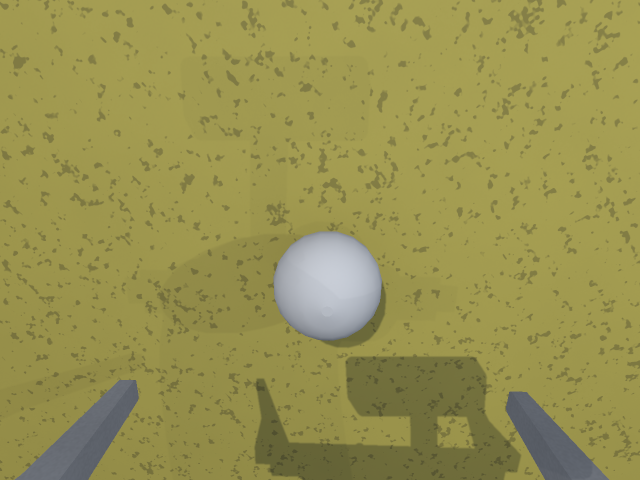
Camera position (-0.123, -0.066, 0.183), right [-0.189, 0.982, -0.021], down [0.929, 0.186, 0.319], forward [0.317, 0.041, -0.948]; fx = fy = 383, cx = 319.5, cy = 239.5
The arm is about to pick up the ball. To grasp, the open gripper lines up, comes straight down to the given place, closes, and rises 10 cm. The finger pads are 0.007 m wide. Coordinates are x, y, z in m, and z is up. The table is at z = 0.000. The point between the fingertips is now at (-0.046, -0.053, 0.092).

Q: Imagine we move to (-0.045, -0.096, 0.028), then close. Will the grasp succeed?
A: No
